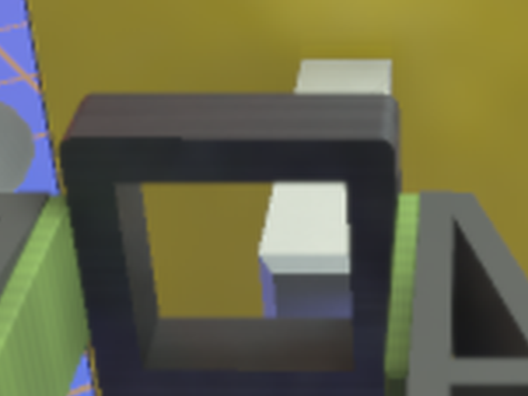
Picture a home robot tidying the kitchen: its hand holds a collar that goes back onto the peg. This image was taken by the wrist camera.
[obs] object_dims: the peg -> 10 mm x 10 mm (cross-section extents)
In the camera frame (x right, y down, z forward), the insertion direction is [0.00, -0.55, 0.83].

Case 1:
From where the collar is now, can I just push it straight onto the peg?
No. Move the collar 7 mm to the right and 9 mm away from the viewer. Then slide it straight on.
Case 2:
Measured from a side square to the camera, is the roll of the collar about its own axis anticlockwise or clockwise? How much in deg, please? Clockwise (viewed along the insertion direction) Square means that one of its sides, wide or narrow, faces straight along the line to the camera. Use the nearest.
16 degrees anticlockwise
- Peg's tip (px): [317, 309]
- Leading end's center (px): [252, 229]
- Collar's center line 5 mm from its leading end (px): [244, 261]
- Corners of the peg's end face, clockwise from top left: [272, 274], [356, 274], [359, 342], [278, 342]
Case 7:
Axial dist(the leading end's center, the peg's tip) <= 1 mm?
No
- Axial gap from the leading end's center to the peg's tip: 4 mm
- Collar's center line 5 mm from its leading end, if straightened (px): [244, 261]
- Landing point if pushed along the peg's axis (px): [257, 207]
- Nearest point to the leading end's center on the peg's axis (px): [313, 333]
